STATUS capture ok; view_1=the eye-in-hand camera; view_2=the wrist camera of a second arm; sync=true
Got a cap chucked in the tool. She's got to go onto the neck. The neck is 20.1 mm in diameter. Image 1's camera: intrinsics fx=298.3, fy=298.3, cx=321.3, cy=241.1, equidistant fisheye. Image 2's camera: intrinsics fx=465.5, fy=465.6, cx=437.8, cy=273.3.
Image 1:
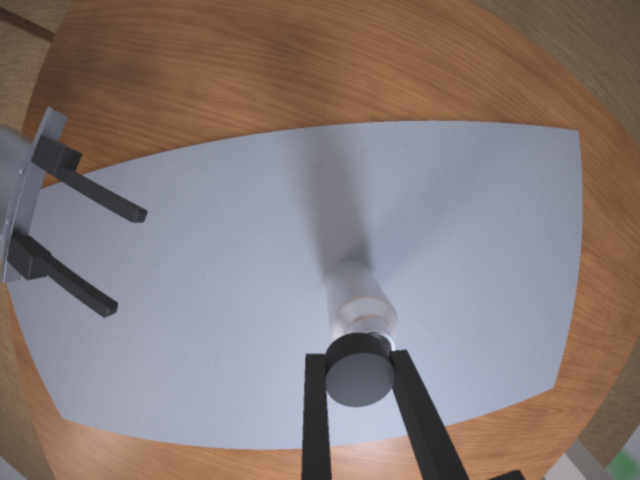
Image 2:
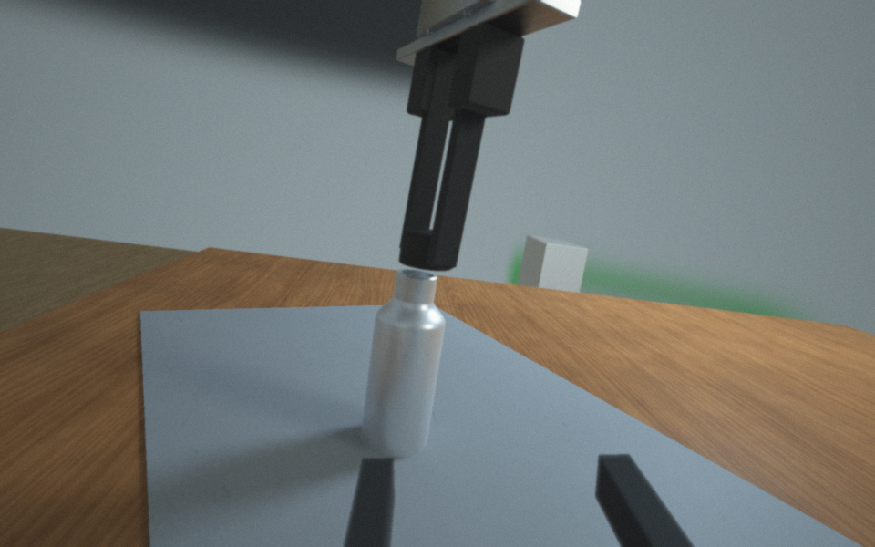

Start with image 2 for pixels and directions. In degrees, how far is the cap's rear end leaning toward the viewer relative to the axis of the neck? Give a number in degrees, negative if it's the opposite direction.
0
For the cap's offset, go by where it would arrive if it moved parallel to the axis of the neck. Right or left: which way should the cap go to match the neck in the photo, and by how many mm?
Left, 3.3 mm
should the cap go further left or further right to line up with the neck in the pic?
further left
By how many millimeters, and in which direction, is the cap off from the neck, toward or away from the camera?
7.7 mm toward the camera
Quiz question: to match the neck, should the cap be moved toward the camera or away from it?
Away from it
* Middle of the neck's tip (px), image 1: (372, 351)
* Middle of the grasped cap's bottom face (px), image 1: (355, 359)
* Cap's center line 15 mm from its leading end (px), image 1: (360, 381)
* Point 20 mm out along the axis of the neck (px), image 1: (382, 378)
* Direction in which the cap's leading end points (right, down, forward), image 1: [-0.02, -0.18, 0.98]
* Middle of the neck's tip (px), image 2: (417, 273)
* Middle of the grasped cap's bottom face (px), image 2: (425, 264)
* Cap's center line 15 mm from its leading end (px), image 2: (429, 233)
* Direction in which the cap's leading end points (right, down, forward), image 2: [-0.15, 0.97, 0.19]
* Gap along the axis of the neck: 6.1 mm
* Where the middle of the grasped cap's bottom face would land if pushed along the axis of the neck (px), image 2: (423, 277)
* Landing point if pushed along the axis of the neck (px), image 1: (353, 351)
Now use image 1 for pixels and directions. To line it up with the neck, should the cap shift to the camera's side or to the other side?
the other side
